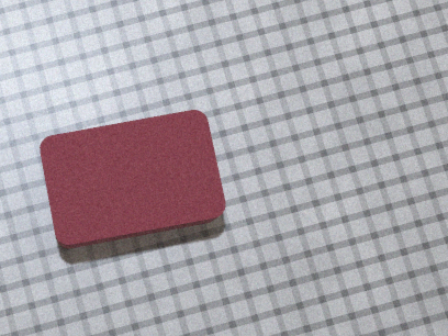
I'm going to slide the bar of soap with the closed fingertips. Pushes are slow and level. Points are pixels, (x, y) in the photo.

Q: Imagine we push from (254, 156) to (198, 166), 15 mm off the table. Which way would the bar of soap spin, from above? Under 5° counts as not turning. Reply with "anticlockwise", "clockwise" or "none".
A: none
